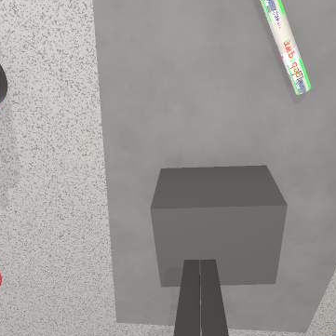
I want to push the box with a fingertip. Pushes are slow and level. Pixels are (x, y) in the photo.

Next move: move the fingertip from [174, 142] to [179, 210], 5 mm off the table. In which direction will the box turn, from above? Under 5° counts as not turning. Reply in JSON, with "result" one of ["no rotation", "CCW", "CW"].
{"result": "CCW"}
